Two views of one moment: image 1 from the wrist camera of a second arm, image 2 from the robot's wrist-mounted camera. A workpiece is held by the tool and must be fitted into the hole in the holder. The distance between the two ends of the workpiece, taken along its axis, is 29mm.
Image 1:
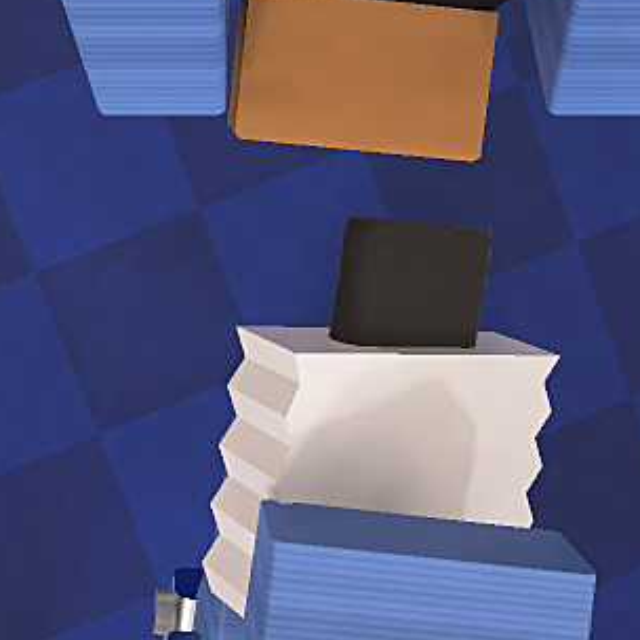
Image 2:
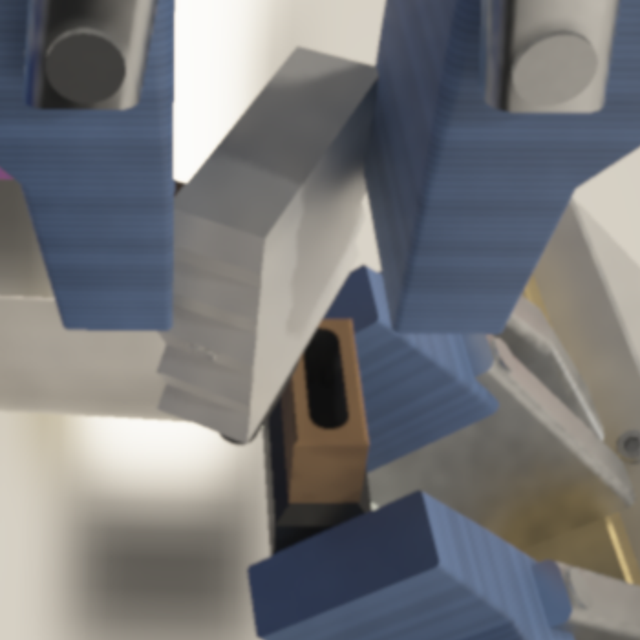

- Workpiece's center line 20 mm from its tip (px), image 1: (382, 480)
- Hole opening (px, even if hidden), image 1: (349, 145)
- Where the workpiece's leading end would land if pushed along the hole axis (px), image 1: (431, 145)
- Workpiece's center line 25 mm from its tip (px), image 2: (278, 179)
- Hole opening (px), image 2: (324, 376)
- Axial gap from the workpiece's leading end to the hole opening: 6 mm

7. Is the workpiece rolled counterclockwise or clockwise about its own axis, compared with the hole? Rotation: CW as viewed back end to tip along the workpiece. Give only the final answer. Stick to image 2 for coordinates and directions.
Clockwise

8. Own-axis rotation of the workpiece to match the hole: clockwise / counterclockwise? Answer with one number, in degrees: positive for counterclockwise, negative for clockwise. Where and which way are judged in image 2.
26.5

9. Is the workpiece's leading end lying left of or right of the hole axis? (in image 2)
Left

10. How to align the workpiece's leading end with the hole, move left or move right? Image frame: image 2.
Right

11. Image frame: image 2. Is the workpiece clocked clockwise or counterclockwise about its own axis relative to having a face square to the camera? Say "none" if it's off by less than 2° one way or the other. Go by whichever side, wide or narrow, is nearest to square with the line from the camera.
Clockwise
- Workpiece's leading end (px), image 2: (258, 396)
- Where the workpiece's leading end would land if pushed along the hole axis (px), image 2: (256, 436)

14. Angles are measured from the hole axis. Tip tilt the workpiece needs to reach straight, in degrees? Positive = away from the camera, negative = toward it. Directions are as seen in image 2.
+2.5°
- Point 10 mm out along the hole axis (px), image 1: (333, 286)
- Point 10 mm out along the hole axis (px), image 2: (332, 307)
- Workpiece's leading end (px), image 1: (421, 224)

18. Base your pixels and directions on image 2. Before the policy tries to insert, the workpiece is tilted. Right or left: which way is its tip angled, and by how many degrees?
Left, 1.8 degrees

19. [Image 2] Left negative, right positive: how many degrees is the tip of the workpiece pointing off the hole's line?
-1.8°

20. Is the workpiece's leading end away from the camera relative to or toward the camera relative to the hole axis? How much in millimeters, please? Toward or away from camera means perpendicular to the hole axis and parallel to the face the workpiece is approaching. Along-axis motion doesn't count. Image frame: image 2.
Toward, 8 mm

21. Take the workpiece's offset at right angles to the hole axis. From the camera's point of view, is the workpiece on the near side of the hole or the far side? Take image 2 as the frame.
The near side.

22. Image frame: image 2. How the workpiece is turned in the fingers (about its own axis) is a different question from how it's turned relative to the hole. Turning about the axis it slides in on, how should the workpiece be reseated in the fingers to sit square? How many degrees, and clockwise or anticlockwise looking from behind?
26.5 degrees anticlockwise

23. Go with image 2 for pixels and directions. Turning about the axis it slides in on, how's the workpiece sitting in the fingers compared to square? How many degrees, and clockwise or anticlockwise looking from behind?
26.5 degrees clockwise

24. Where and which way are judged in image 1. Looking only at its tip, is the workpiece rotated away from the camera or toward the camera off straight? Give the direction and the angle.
Away from the camera, 2.5°

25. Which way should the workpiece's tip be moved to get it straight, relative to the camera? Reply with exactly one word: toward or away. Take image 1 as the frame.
toward
